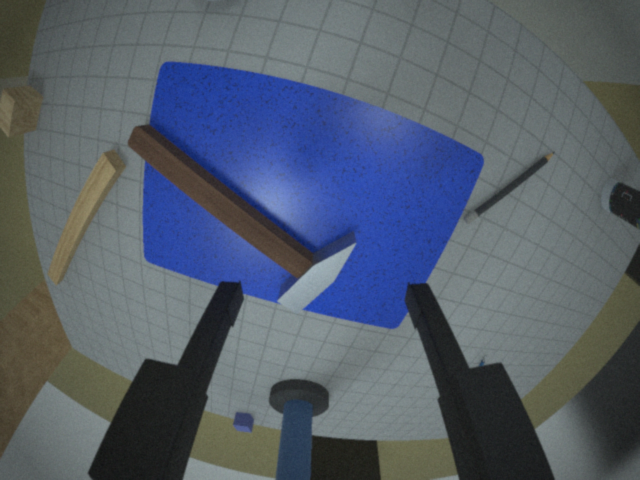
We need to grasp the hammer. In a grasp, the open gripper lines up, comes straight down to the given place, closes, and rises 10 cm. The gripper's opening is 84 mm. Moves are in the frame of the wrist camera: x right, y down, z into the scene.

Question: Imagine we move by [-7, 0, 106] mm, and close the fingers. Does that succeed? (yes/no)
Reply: yes

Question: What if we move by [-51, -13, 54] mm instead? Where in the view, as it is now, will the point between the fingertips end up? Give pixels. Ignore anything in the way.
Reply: [251, 258]

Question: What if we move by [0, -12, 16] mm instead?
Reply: [323, 265]

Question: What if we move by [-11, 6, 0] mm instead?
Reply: [302, 304]

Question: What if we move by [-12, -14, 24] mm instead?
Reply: [302, 261]

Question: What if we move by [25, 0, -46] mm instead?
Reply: [401, 317]

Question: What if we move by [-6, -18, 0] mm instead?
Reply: [311, 256]

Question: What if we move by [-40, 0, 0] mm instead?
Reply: [245, 291]

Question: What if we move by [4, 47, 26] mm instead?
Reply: [329, 355]
